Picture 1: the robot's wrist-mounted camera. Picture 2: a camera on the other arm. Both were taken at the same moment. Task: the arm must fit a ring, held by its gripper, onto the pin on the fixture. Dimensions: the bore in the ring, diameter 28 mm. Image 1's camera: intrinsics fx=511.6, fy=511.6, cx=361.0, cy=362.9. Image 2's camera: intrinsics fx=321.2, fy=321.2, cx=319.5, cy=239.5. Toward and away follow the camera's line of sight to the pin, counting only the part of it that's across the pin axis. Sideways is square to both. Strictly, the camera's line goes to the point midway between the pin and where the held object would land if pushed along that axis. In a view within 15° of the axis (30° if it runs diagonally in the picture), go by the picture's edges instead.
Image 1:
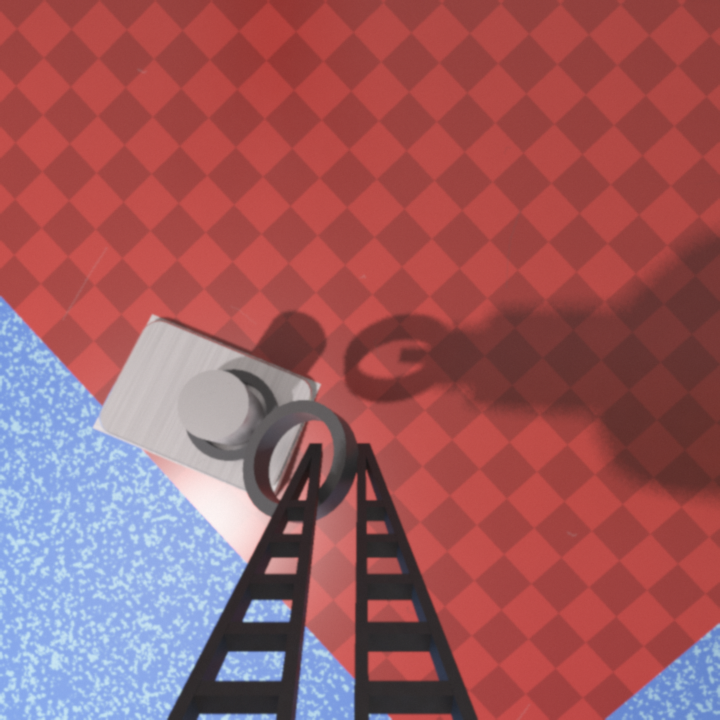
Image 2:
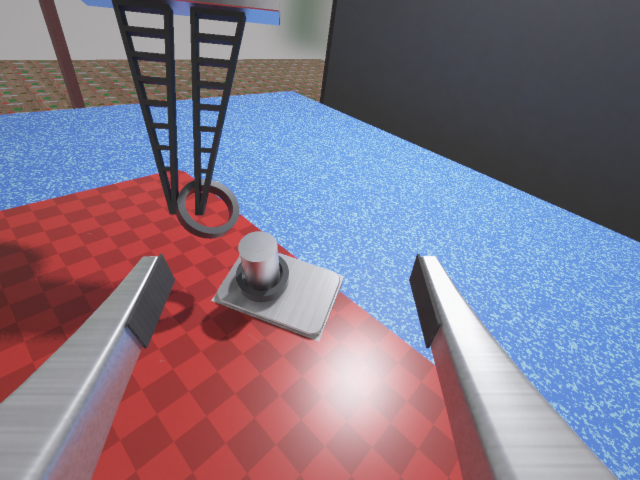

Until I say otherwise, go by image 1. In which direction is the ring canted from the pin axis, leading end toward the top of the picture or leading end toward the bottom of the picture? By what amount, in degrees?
12° down
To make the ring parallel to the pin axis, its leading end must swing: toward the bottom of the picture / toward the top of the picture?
Up
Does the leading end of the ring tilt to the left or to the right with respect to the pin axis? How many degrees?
28° right
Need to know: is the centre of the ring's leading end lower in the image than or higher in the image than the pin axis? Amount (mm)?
20 mm lower
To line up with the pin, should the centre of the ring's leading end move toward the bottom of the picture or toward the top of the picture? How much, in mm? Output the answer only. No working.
20 mm up
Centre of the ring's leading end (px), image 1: (306, 463)
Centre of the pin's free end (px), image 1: (213, 404)
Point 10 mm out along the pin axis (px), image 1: (206, 400)
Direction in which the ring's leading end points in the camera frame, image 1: [0.43, 0.39, 0.82]
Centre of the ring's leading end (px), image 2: (206, 211)
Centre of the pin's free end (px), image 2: (257, 246)
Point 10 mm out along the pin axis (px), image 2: (256, 235)
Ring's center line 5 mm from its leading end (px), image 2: (208, 208)
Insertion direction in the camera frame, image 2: [-0.05, 0.62, 0.79]
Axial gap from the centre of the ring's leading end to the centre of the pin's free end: 9 mm
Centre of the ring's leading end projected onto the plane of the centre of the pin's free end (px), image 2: (210, 221)
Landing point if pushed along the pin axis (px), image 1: (308, 463)
